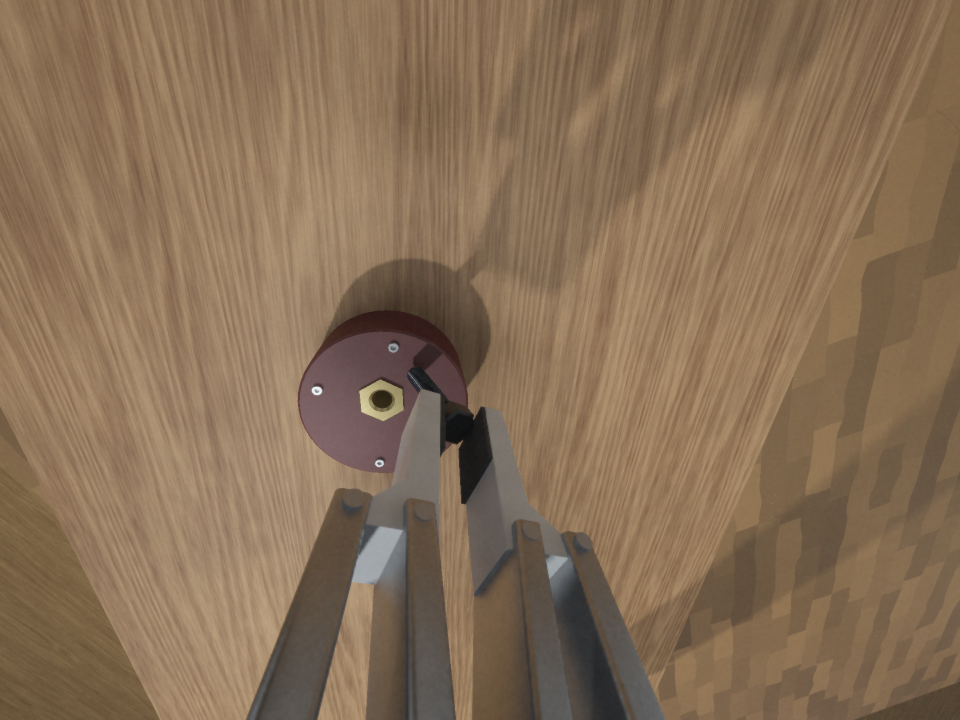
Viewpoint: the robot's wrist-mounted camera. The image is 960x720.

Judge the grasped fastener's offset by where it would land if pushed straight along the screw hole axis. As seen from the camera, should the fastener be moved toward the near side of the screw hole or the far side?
far

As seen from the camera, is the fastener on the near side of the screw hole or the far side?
near

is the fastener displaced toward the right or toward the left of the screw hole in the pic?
toward the right

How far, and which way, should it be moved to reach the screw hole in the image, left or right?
13.3 mm left

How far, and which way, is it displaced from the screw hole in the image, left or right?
13.3 mm right

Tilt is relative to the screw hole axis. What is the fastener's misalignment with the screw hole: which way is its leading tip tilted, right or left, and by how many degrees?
Left, 19 degrees
